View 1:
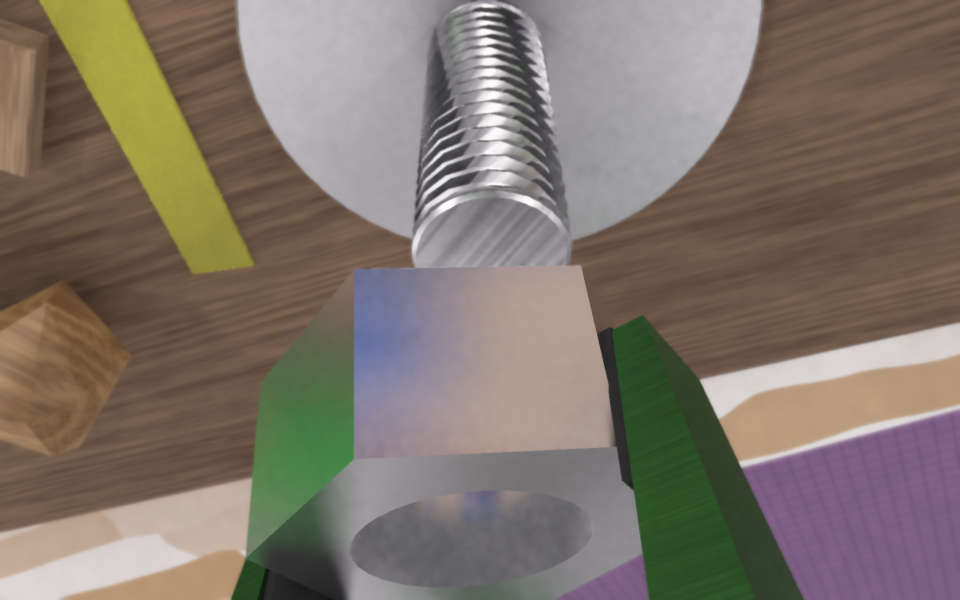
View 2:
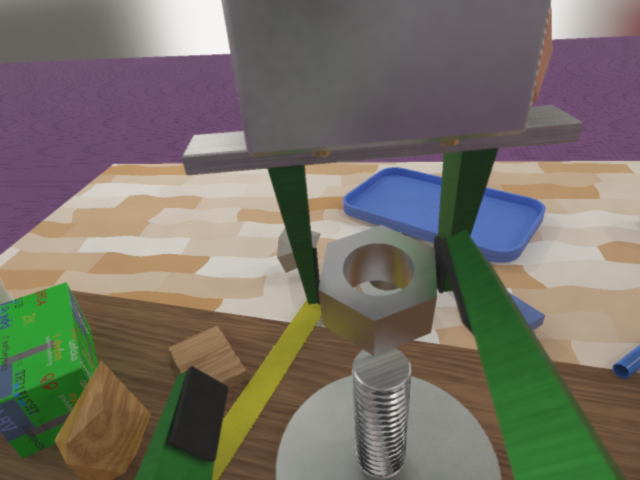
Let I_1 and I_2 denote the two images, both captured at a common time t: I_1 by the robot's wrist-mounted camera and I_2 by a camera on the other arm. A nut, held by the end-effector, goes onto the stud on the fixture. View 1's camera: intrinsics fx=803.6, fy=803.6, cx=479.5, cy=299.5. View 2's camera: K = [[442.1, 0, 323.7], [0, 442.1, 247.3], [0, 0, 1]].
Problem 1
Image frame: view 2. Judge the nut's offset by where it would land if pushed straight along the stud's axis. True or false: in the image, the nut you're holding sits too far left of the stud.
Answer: True
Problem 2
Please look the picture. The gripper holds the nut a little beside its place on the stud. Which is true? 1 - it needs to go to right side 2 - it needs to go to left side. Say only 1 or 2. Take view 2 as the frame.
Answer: 1
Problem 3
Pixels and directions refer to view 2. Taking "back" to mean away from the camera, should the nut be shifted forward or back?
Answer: forward
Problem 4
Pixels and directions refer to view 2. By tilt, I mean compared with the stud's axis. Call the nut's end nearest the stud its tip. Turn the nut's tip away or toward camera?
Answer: toward
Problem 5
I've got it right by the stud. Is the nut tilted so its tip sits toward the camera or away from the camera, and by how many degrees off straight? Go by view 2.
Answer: Tip away from the camera, 10°
